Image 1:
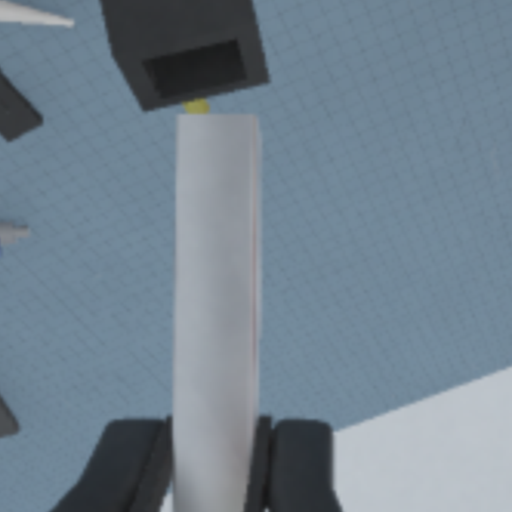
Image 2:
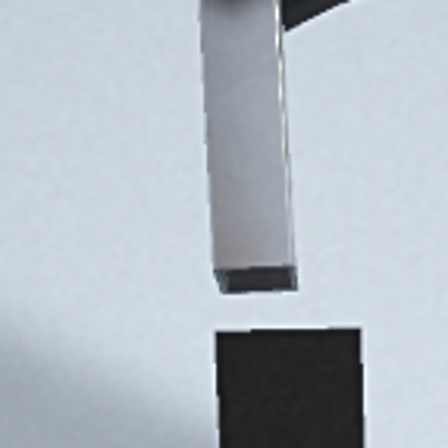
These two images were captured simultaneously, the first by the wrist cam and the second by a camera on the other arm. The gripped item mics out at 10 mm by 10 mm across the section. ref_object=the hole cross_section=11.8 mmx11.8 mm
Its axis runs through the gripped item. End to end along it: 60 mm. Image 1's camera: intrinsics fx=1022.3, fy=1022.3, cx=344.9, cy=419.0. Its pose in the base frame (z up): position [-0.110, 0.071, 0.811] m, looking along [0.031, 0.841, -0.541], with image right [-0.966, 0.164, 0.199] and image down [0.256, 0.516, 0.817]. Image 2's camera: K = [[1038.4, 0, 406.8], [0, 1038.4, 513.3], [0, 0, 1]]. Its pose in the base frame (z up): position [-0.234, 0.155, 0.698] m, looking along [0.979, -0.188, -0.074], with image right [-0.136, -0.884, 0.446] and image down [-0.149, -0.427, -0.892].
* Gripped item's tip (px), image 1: (220, 128)
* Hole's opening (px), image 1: (196, 70)
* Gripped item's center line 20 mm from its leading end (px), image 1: (218, 282)
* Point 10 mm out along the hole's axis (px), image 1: (213, 146)
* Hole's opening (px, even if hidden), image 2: (289, 332)
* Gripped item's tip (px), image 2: (257, 280)
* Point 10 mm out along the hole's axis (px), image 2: (286, 252)
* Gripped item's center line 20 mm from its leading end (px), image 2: (248, 128)
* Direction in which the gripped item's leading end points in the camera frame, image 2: [0.07, 0.99, -0.10]
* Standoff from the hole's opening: 6 mm
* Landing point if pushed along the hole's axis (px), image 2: (259, 332)
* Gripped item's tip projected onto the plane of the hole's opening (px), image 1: (209, 80)
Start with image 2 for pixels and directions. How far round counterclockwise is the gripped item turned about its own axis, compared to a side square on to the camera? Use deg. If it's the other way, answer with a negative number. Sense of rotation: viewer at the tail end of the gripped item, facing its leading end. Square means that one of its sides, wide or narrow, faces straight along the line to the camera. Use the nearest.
-3.8
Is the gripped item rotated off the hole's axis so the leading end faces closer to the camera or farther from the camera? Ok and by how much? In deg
13.3° closer
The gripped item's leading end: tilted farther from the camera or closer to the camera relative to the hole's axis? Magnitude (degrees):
13.3° closer
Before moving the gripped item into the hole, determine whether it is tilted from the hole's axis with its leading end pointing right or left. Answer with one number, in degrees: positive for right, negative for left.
1.0
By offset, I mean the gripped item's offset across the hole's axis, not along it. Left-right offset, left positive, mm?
4 mm
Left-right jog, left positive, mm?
-4 mm
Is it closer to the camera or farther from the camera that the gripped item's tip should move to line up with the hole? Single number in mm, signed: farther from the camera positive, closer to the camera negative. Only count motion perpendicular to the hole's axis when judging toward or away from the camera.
1
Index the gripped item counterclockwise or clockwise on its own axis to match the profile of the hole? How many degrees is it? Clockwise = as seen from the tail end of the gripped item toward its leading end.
1.7° counterclockwise
